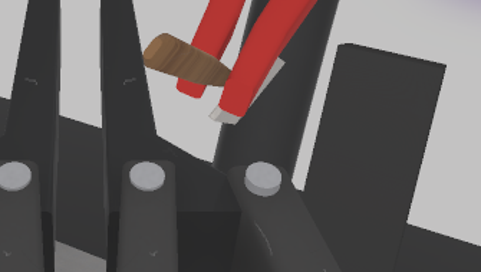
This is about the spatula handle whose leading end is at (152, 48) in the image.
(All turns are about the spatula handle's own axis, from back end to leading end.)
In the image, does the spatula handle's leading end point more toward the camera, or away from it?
Toward
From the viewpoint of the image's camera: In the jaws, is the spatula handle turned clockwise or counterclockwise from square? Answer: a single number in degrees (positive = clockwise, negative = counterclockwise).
16
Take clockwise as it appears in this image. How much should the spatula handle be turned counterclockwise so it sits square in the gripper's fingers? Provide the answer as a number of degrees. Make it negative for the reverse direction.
16
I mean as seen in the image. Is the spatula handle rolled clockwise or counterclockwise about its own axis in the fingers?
Clockwise
